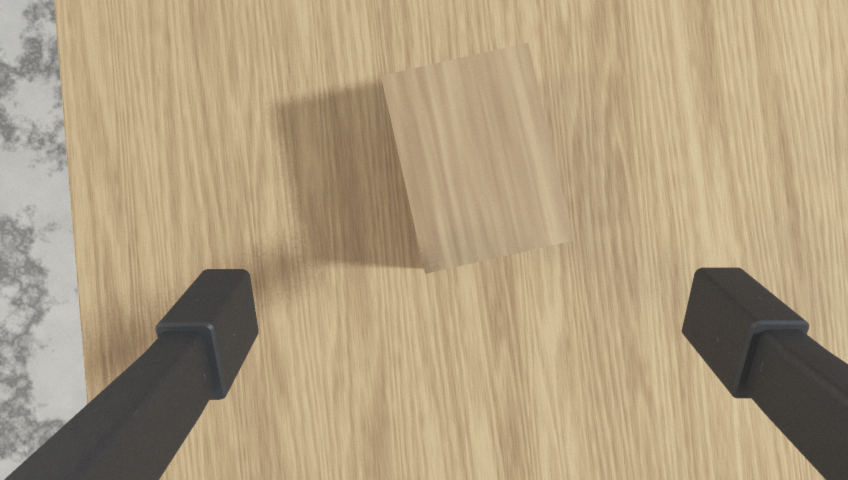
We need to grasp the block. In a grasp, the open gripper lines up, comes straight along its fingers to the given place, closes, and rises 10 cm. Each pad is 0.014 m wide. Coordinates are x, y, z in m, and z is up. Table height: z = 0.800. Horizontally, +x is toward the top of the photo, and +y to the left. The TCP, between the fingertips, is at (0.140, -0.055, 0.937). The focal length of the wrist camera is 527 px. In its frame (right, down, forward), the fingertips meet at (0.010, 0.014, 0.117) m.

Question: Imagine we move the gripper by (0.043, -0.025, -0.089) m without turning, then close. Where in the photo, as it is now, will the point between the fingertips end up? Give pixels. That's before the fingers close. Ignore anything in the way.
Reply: (514, 171)

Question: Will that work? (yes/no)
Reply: yes
